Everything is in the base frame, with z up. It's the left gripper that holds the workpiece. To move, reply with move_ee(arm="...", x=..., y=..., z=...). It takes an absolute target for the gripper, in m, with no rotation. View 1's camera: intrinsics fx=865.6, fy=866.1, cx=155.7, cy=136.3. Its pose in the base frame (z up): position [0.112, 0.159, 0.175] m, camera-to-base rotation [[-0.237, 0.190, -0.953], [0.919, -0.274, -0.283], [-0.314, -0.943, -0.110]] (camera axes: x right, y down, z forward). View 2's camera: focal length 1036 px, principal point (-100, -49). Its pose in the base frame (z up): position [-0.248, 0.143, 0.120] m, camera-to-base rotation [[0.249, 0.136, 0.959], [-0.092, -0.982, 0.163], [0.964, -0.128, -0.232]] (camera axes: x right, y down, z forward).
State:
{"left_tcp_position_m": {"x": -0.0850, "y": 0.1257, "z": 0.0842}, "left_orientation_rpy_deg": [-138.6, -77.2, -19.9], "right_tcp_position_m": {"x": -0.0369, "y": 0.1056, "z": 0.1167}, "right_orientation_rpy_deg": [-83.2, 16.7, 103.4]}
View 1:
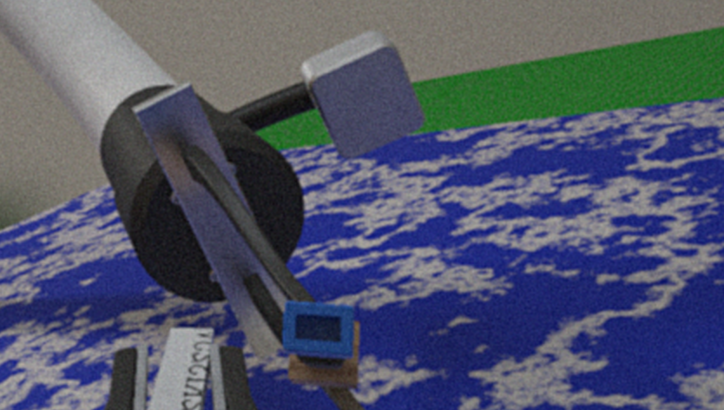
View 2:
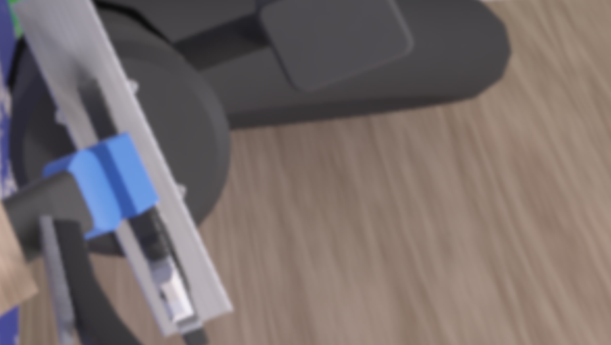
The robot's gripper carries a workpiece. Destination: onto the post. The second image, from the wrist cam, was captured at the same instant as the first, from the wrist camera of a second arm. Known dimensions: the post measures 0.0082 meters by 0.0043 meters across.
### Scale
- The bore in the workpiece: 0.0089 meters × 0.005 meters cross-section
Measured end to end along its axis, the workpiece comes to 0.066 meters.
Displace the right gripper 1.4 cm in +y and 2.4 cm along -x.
move_ee(arm="right", x=-0.0609, y=0.1196, z=0.1167)
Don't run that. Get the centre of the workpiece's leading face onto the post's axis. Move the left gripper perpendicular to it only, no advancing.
move_ee(arm="left", x=-0.0828, y=0.1021, z=0.0902)
